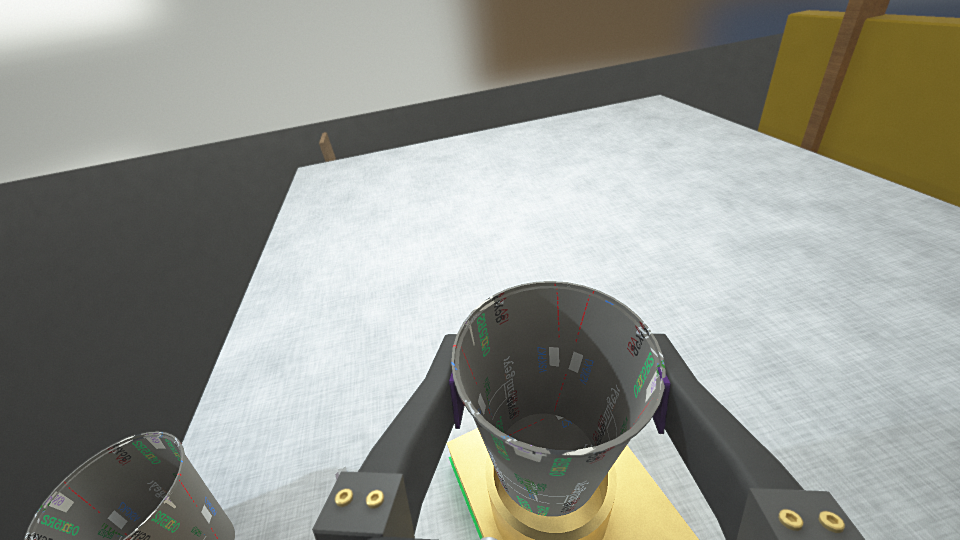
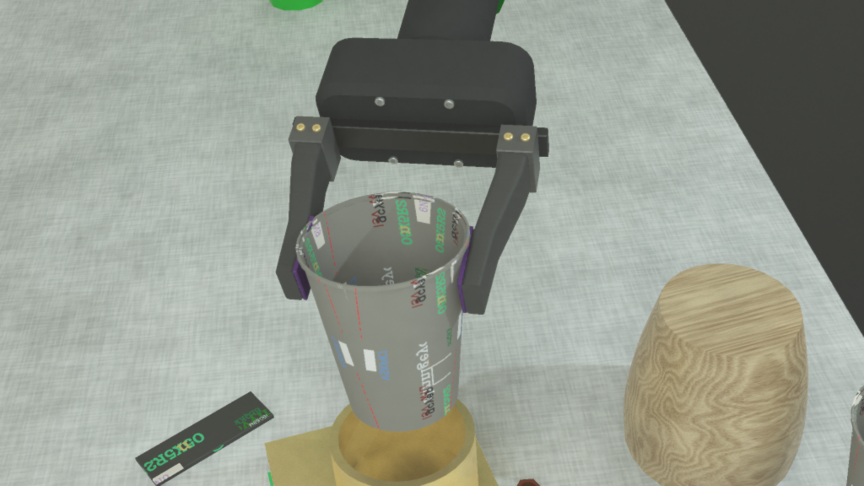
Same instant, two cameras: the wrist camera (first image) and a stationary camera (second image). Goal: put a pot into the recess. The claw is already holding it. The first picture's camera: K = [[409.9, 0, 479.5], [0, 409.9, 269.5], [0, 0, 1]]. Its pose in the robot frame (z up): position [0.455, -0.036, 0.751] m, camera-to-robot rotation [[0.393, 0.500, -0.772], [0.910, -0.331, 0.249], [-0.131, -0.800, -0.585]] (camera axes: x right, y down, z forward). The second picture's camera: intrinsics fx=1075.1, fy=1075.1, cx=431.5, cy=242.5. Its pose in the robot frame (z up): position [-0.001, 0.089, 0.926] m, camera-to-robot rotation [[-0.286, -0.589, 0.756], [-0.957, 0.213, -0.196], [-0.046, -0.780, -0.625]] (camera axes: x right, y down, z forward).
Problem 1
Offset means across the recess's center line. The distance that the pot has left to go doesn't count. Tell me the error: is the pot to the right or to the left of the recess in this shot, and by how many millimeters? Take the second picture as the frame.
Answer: To the right, 3.2 millimeters
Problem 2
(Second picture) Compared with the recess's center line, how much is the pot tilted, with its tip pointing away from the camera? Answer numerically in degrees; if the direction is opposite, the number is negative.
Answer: -2
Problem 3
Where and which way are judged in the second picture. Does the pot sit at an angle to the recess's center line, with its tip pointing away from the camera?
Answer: no
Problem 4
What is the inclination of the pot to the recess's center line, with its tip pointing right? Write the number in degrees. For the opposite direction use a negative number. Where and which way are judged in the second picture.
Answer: 1
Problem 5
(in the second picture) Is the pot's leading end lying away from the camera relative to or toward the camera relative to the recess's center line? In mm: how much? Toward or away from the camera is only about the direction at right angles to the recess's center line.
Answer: away, 4.3 mm
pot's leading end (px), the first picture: (546, 459)
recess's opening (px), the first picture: (549, 469)
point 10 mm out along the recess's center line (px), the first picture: (549, 460)
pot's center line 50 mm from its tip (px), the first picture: (550, 409)
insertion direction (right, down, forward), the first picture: [0.10, 0.76, 0.64]
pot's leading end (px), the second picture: (404, 393)
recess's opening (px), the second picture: (402, 433)
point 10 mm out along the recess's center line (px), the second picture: (400, 418)
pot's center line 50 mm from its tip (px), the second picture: (392, 311)
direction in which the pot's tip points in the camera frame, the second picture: [0.09, 0.84, 0.54]
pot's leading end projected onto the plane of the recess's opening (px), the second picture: (407, 426)
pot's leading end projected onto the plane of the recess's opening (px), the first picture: (546, 478)
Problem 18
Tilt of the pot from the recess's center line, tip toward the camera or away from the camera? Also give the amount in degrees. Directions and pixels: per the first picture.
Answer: away, 1°
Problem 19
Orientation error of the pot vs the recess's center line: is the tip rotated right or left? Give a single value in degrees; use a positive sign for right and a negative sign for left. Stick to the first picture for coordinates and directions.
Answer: -2
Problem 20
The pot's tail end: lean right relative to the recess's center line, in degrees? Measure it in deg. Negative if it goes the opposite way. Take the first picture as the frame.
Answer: 2
